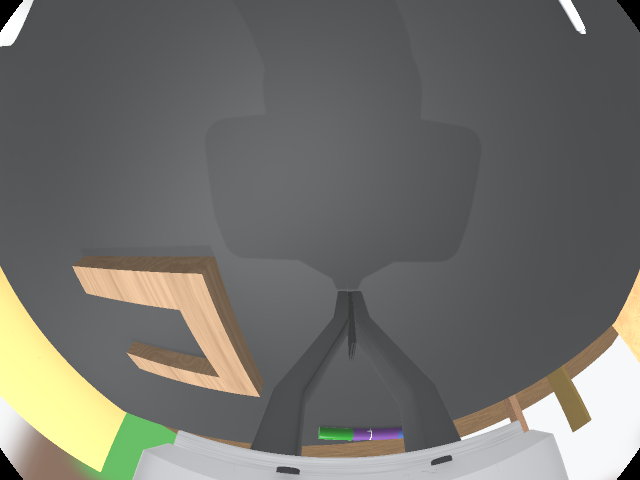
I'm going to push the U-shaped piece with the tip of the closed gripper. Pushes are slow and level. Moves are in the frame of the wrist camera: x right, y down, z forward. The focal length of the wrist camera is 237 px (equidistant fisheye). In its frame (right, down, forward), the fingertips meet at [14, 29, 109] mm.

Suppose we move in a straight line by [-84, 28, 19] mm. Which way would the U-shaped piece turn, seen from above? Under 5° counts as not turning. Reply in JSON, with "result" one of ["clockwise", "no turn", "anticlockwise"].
{"result": "no turn"}

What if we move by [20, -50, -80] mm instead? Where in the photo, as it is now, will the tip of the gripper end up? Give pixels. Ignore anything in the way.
[508, 122]

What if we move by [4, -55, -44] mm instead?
[381, 151]

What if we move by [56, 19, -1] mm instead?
[449, 328]

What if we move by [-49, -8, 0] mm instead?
[246, 284]
